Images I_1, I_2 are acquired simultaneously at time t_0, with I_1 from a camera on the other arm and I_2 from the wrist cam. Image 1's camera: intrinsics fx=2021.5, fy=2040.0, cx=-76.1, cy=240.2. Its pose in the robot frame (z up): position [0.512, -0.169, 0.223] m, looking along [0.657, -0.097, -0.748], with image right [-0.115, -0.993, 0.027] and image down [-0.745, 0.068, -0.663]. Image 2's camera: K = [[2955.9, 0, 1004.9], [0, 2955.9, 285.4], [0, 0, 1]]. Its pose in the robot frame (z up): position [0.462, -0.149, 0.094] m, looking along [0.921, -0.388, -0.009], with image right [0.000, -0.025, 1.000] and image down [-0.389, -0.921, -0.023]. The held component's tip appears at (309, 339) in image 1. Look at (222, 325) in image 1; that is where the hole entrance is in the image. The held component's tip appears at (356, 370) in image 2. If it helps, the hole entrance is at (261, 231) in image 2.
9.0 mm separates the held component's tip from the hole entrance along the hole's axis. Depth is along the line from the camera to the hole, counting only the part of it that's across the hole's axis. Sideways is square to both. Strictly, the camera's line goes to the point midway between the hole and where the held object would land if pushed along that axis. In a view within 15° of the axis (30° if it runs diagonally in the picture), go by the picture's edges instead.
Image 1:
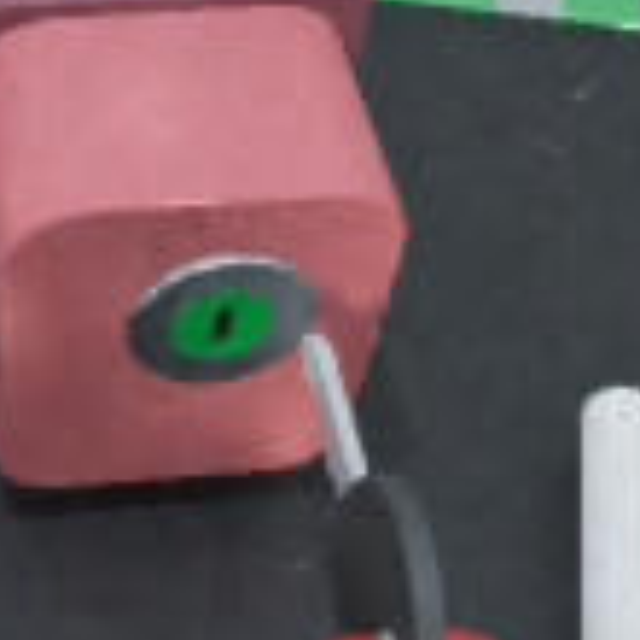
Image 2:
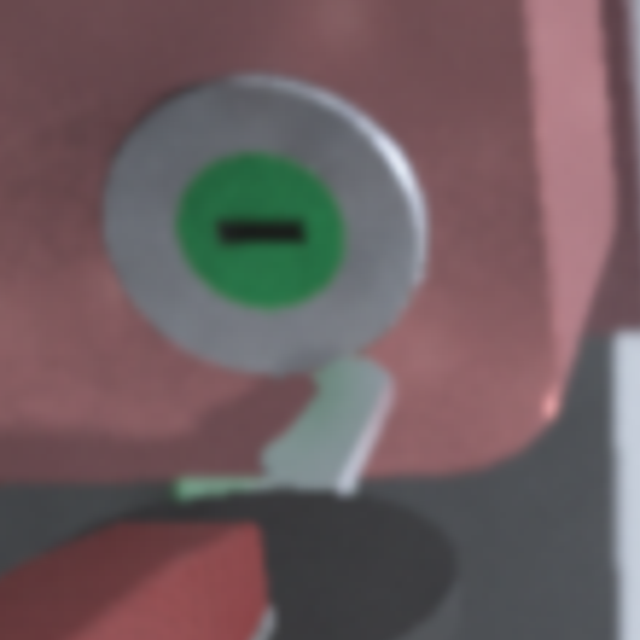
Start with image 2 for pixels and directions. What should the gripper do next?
Move the held component 10.3 mm left and 1.7 mm to the near side. Then push it straight in.
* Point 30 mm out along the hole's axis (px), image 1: (281, 542)
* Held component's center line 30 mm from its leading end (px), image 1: (375, 569)
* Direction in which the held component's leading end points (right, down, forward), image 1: [-0.10, -0.75, 0.66]
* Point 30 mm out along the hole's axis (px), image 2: (148, 412)
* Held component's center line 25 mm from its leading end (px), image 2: (272, 533)
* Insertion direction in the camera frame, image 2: [0.00, -0.39, 0.92]
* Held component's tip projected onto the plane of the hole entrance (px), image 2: (381, 318)
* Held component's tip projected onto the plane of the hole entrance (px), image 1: (291, 277)
